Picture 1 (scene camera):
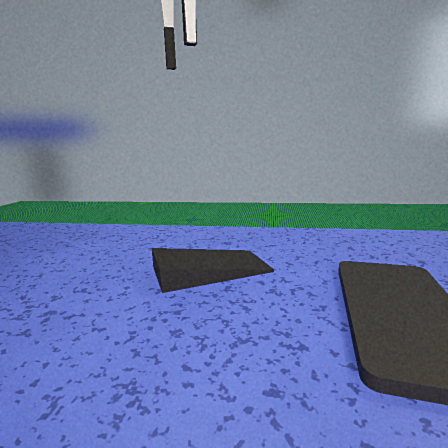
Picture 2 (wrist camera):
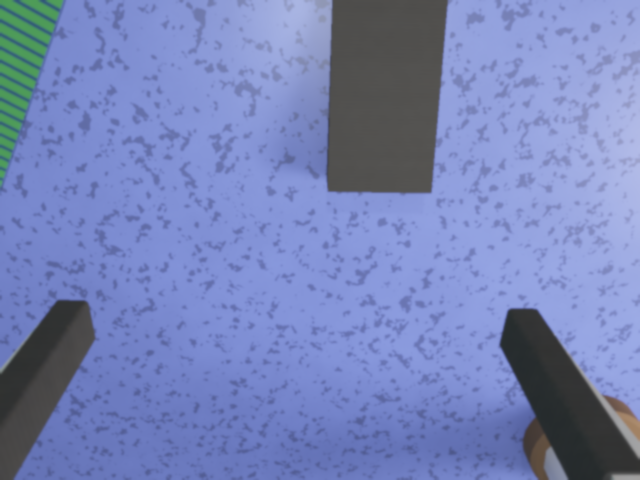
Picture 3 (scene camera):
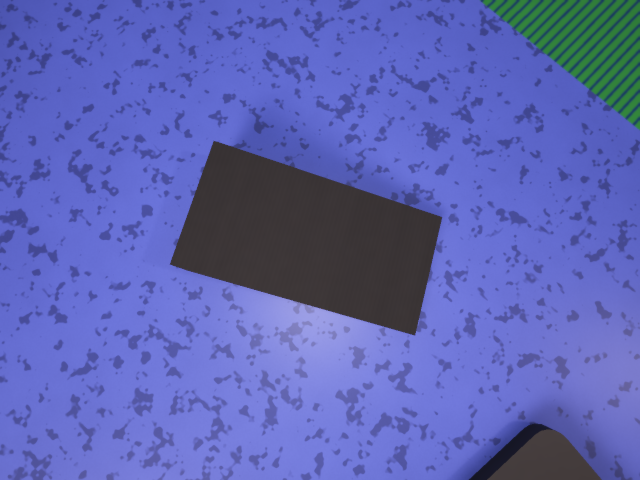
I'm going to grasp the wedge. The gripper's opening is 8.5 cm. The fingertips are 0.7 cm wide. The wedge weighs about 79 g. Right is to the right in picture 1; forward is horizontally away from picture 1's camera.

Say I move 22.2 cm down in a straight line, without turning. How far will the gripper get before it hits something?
About 19.2 cm
